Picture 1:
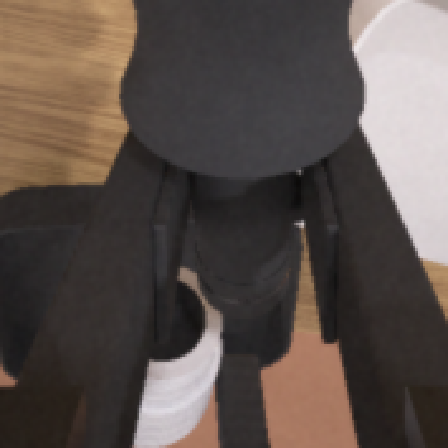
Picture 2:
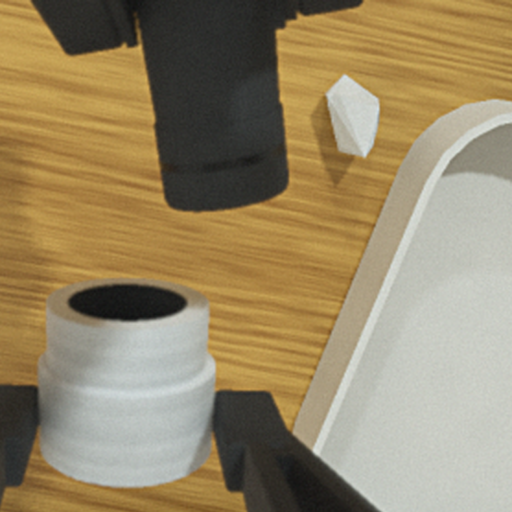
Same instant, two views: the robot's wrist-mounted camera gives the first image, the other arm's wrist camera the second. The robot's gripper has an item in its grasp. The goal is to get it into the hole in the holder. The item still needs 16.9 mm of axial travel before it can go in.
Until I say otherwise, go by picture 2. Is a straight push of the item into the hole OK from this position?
No. Tilt the item's tail end 10° to the right, pivoting on its tip. Move the item 14.2 mm to the left and 0.9 mm away from the viewer. Then push it straight in.
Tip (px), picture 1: (243, 277)
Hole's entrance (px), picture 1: (162, 317)
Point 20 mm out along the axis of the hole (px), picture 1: (174, 257)
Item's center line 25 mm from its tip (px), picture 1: (243, 193)
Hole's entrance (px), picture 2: (127, 301)
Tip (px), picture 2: (227, 194)
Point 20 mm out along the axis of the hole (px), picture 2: (129, 169)
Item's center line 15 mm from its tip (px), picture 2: (214, 87)
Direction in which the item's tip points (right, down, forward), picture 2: [0.17, 0.88, 0.44]
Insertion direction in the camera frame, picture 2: [-0.01, 0.90, 0.44]
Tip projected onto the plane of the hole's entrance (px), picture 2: (220, 306)
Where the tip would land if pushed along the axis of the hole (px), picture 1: (229, 325)
